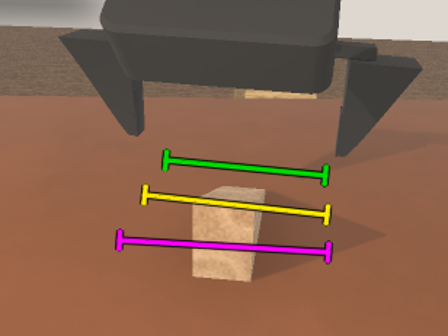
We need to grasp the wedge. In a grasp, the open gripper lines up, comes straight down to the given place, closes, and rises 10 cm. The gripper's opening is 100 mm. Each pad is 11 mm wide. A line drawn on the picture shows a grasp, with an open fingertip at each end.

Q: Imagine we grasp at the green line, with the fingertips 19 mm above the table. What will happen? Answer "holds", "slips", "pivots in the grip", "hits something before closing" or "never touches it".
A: never touches it
